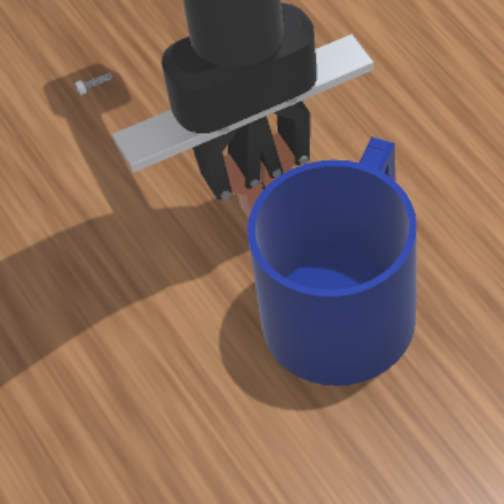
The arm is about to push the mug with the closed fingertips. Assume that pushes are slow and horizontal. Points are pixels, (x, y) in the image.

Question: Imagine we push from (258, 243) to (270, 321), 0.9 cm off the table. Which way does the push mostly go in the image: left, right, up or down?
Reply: down

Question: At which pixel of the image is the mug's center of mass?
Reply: (340, 271)

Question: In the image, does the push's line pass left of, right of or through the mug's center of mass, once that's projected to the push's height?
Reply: Left of it

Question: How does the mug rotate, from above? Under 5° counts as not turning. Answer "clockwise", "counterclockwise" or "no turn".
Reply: counterclockwise
